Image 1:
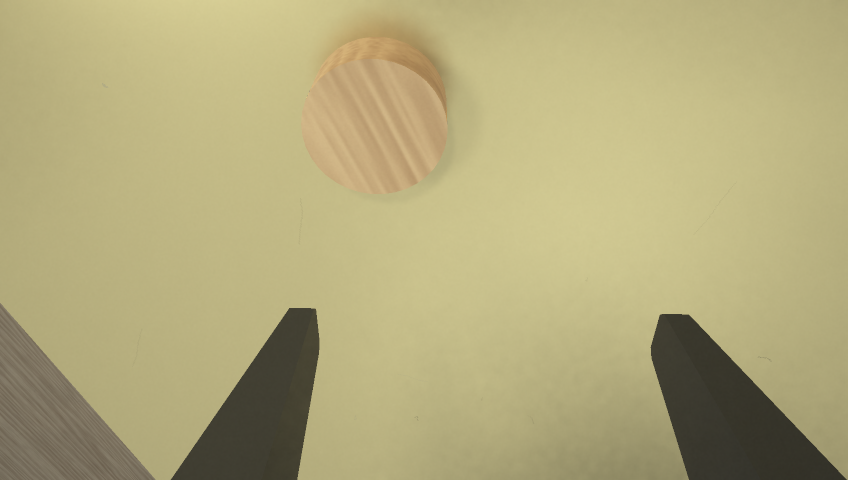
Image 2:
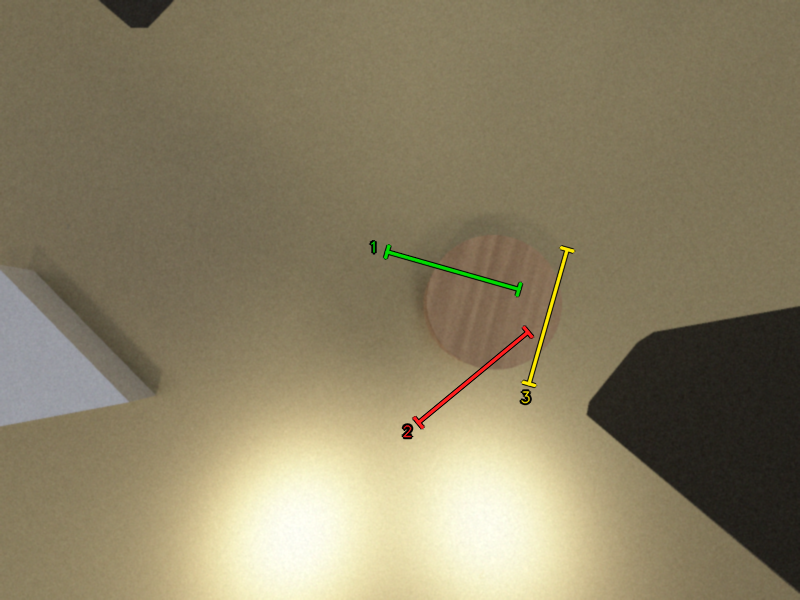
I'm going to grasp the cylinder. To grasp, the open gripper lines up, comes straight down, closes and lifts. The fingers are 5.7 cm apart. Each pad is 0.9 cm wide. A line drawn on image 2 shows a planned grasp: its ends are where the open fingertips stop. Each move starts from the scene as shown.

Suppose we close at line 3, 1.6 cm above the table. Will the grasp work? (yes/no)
no

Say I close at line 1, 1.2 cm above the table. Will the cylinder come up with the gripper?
No

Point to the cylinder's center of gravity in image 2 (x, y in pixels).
(488, 303)
